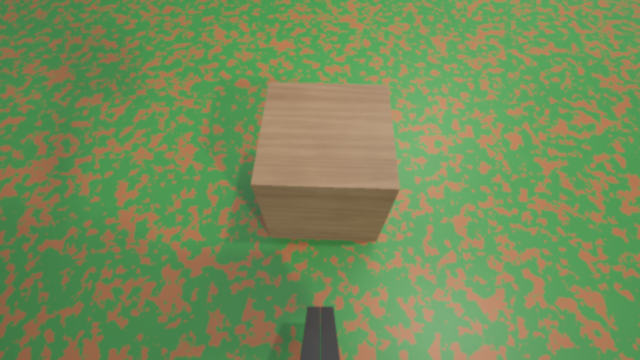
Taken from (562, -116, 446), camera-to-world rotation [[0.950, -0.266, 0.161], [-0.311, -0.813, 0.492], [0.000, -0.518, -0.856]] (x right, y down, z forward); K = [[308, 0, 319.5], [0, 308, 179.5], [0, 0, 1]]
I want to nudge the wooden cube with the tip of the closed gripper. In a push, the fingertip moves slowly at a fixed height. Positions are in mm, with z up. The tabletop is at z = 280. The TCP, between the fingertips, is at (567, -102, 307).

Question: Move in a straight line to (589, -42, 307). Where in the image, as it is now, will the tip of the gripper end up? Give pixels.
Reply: (325, 188)

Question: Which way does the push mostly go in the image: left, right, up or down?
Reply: up

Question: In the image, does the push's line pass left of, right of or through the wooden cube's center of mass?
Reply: Through it

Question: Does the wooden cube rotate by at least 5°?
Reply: No

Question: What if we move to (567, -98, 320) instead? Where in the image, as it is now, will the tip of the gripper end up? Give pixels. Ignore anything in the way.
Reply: (317, 308)

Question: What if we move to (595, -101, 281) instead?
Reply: (373, 308)
